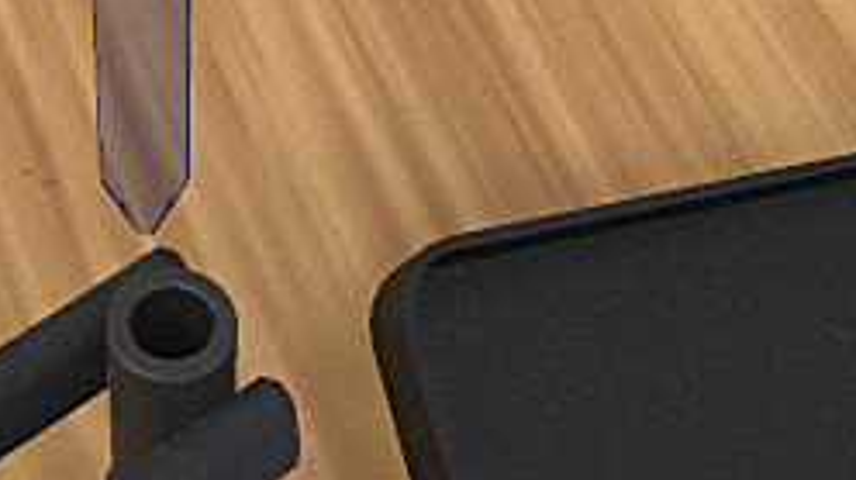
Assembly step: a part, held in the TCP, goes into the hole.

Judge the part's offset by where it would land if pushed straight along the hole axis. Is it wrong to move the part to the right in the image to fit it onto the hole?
No

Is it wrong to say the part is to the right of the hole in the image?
Yes

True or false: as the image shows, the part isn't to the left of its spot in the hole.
False

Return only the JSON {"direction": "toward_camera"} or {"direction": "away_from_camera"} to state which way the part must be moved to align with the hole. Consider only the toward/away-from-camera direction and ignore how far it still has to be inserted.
{"direction": "away_from_camera"}
